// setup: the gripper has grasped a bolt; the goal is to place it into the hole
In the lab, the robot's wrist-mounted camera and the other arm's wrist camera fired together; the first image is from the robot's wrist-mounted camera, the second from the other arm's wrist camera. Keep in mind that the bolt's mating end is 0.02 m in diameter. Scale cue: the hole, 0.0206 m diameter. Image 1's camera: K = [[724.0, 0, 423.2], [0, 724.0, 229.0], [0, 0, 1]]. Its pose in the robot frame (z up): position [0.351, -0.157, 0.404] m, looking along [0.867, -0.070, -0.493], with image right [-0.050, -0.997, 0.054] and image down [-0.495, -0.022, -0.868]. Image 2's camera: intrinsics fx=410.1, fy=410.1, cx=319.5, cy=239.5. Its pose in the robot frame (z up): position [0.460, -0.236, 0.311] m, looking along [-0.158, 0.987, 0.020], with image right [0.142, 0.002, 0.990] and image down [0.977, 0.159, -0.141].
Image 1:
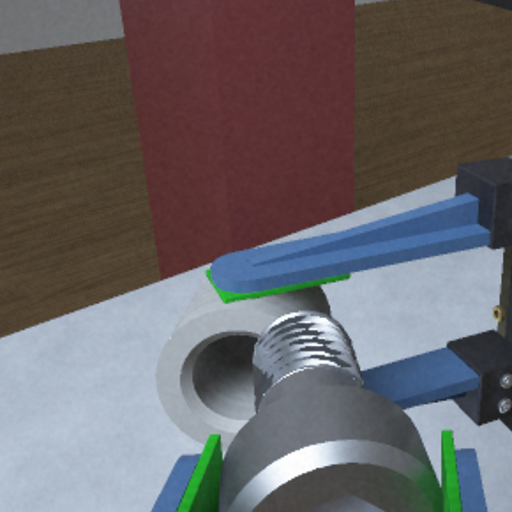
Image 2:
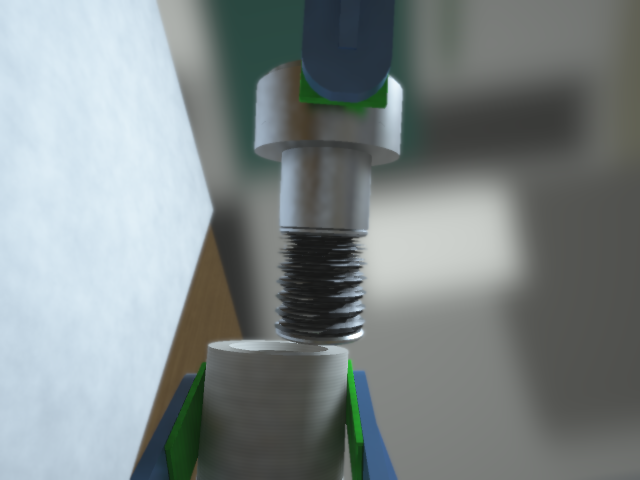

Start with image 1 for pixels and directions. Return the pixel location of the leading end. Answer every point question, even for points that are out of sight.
(302, 352)
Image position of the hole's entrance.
(240, 383)
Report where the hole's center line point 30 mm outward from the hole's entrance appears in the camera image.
(208, 475)
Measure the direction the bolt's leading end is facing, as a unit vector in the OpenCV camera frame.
[-0.24, -0.32, 0.91]
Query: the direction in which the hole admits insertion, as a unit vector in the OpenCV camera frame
[-0.06, -0.32, 0.94]
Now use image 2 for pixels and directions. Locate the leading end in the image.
(319, 333)
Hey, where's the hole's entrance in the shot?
(279, 346)
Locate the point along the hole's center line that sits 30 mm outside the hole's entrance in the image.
(286, 228)
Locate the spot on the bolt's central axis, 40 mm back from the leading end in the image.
(327, 150)
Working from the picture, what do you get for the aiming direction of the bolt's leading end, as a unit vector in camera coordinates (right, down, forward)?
[-0.04, 1.00, 0.02]
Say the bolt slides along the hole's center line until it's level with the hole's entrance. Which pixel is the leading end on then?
(318, 355)
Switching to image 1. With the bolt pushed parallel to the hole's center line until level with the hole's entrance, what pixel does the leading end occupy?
(305, 342)
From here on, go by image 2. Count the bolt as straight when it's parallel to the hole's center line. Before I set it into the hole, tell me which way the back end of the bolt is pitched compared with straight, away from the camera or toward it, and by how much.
Toward the camera by 10°
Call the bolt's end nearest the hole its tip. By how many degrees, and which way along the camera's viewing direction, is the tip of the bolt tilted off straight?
10° away from the camera
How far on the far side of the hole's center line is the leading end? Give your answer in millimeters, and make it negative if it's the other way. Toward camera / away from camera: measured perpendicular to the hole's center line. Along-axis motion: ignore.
-14
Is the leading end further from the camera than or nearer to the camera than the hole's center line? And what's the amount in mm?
nearer, 14 mm
